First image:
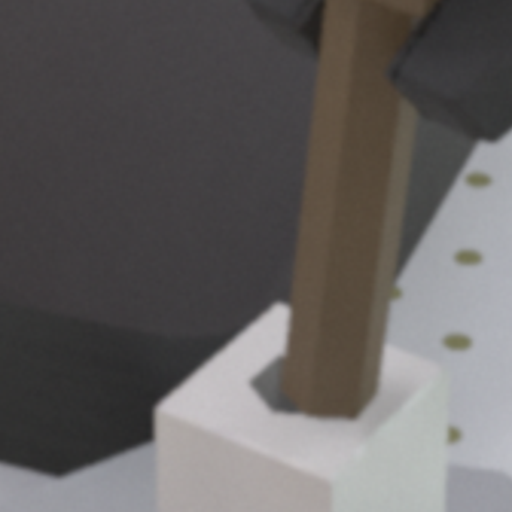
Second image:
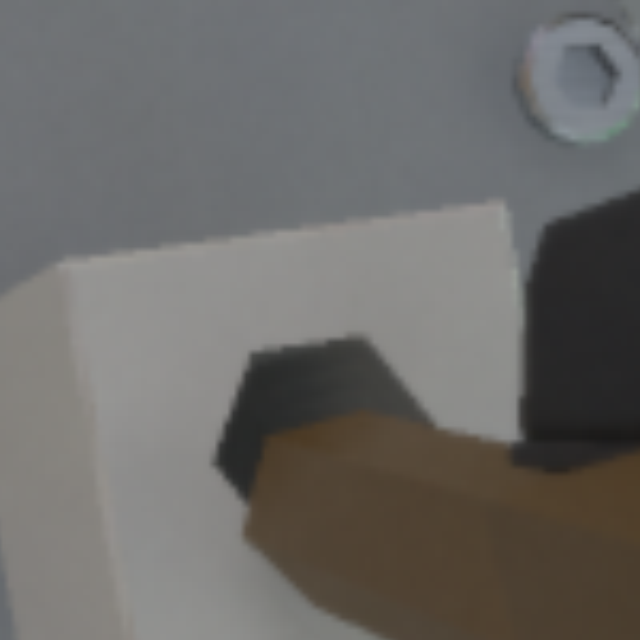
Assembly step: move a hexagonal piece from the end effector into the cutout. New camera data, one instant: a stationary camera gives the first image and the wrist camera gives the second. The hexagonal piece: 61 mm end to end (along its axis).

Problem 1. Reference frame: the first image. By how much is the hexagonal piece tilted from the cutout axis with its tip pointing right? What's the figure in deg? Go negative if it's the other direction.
-5
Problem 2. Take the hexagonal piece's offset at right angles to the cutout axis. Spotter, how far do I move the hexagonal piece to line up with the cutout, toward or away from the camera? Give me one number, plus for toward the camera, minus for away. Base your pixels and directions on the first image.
-1.5 mm
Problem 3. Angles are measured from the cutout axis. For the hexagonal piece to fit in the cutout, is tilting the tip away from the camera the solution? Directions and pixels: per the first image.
No
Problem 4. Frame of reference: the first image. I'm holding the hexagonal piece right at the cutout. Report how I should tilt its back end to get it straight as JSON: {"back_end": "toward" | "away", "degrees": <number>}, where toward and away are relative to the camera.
{"back_end": "away", "degrees": 3}
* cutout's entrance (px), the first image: (303, 385)
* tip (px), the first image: (329, 391)
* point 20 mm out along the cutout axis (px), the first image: (305, 188)
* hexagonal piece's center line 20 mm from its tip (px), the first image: (353, 202)
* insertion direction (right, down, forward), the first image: [0.06, 0.87, 0.49]
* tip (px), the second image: (336, 507)
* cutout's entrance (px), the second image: (325, 443)
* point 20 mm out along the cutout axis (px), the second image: (459, 421)
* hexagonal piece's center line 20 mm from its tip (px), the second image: (479, 557)
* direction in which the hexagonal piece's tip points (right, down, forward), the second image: [-0.35, -0.15, 0.92]
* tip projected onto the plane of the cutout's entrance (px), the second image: (333, 508)
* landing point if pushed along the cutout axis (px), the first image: (329, 396)
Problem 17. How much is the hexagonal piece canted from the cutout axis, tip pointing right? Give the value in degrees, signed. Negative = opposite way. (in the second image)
-1
